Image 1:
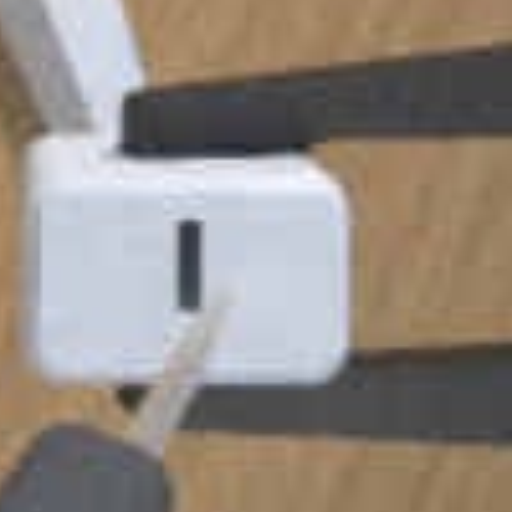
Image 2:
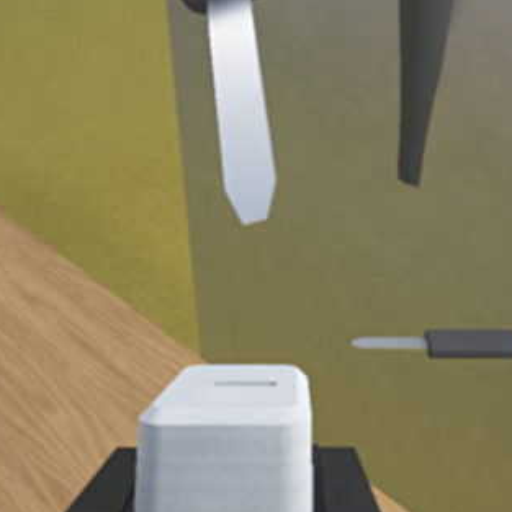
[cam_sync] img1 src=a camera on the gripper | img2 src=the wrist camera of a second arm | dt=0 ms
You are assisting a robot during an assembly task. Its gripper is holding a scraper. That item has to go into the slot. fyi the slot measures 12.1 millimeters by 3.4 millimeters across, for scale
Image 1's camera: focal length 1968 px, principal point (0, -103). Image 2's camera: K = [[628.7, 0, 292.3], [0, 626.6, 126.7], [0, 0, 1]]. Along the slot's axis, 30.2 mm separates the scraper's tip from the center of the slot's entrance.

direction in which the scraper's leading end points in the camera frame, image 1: [0.31, -0.15, 0.94]
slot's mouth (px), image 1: (189, 267)
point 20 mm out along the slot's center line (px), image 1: (205, 300)

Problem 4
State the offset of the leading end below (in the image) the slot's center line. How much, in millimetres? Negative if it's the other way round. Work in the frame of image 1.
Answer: -1.6

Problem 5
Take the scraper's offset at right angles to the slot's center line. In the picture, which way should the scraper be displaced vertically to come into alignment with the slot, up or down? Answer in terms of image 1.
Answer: Down
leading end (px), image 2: (254, 221)
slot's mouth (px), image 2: (244, 383)
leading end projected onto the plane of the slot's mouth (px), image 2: (252, 384)
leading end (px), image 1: (223, 306)

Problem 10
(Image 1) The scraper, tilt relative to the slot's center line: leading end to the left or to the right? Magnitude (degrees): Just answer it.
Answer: right, 18°
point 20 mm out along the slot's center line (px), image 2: (246, 274)
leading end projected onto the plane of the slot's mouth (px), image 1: (196, 255)

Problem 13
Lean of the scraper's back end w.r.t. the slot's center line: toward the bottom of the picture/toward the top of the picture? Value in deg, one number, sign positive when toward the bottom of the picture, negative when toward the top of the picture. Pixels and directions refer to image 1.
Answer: 8

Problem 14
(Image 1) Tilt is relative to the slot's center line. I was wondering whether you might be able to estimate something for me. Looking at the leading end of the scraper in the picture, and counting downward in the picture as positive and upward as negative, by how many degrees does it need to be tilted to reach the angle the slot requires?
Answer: +8°

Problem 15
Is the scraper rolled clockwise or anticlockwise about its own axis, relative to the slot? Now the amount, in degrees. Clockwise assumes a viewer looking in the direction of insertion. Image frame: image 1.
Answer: clockwise, 16°

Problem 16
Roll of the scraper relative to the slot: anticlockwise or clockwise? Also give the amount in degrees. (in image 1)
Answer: clockwise, 16°
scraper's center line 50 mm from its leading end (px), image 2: (231, 24)
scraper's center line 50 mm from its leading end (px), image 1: (112, 496)
